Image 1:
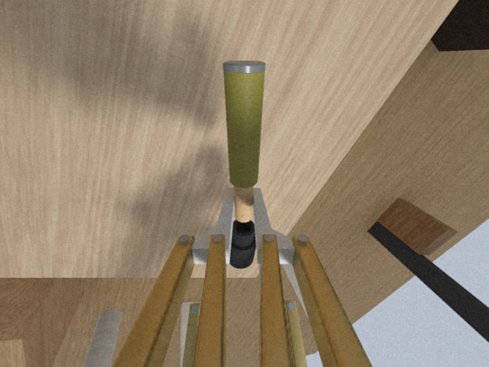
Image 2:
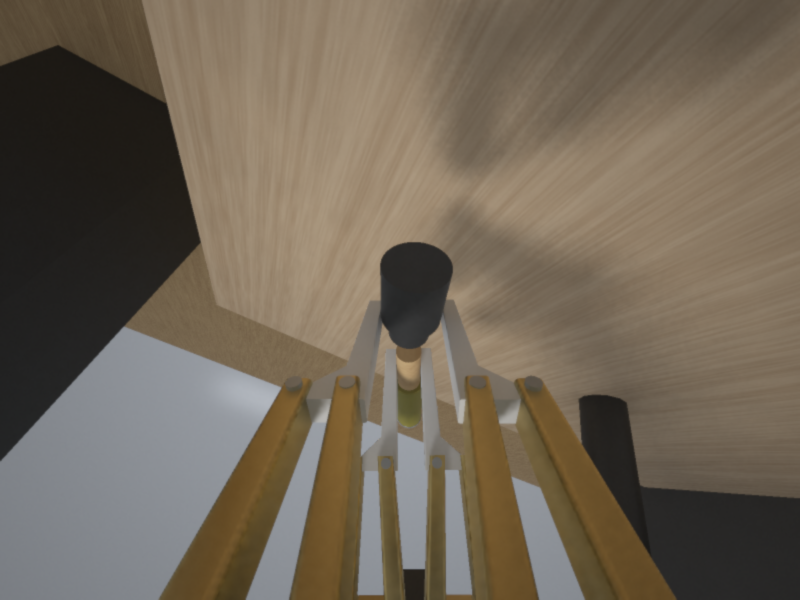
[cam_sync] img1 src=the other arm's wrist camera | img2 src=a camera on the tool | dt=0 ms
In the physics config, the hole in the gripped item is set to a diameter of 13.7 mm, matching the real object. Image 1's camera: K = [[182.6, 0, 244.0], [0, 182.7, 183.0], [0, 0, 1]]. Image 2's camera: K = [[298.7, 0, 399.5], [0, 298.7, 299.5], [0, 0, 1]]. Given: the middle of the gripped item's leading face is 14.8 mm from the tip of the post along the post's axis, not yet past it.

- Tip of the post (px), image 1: [243, 215]
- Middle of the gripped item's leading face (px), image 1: [243, 226]
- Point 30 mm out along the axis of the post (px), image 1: [243, 239]
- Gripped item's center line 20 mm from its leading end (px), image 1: [241, 241]
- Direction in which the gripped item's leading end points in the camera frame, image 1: [0.07, -0.79, -0.61]
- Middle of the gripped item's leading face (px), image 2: [408, 331]
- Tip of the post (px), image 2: [408, 351]
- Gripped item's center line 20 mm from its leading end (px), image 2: [412, 304]
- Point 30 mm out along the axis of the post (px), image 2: [408, 315]
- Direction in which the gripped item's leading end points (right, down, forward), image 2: [-0.04, 0.64, 0.77]
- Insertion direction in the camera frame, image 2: [0.02, 0.64, 0.77]
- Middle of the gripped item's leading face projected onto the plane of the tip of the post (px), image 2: [408, 347]
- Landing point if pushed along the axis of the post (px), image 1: [243, 213]
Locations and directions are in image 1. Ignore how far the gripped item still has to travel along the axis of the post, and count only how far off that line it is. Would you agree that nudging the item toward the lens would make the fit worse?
No
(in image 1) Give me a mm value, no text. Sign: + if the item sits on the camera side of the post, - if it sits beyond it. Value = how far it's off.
-2
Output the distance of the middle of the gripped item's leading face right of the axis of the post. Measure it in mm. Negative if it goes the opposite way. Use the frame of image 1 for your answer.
0
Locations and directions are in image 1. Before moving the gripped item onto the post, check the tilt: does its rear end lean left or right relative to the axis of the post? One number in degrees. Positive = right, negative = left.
-4
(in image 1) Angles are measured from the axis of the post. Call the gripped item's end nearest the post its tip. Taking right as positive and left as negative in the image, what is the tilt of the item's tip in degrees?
4°
